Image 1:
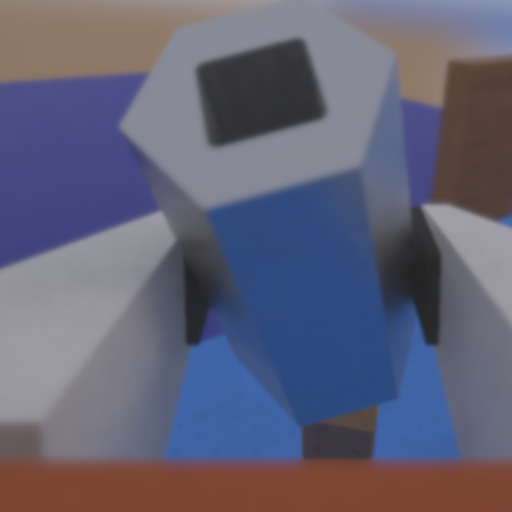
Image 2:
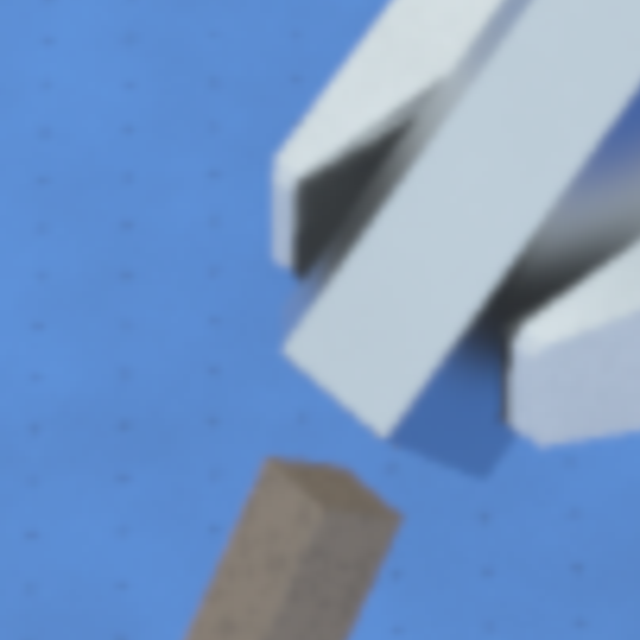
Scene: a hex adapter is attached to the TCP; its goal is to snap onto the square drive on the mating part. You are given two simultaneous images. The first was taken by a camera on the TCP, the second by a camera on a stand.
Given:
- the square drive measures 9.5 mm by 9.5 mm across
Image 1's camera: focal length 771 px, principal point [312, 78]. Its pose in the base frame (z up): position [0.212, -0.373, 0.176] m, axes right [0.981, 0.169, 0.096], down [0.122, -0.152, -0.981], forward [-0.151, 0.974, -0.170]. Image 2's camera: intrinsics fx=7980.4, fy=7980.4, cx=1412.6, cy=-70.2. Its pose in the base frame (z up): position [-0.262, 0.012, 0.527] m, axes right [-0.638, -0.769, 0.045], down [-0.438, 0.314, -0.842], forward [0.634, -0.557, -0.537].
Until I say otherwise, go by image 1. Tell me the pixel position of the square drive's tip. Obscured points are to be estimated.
[342, 390]
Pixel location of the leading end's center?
[328, 332]
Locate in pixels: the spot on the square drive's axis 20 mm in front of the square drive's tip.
[347, 299]
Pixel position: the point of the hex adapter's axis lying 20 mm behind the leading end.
[304, 249]
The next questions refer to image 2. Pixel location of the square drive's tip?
[334, 487]
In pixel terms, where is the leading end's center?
[381, 396]
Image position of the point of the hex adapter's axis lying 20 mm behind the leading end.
[516, 208]
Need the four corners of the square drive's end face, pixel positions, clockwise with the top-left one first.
[262, 455], [345, 465], [407, 519], [323, 509]
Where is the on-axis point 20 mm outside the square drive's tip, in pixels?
[428, 280]
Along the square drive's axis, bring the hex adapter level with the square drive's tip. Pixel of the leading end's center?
[334, 499]
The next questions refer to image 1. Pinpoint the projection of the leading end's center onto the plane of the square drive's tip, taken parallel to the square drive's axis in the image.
[327, 375]
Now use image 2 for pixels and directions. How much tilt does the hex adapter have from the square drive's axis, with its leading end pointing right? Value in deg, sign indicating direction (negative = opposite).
-11
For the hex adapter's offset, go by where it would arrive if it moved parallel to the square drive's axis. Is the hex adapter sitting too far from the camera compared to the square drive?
No
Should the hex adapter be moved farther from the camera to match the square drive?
Yes
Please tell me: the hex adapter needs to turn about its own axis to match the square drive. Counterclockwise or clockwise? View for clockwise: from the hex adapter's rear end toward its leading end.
Clockwise
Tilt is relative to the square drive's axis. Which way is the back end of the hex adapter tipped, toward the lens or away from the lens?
Away from the lens
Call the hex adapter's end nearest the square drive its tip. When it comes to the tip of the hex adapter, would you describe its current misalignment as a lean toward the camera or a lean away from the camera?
Toward
